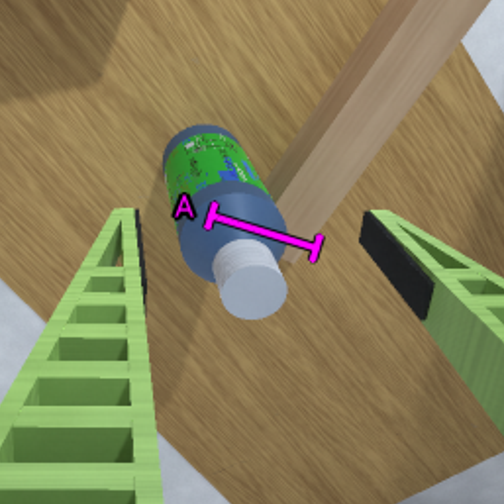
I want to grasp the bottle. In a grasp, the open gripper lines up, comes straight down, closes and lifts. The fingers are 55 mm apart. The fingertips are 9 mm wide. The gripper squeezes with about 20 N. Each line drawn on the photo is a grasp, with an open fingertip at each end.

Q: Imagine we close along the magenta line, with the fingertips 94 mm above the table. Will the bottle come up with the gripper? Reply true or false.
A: false
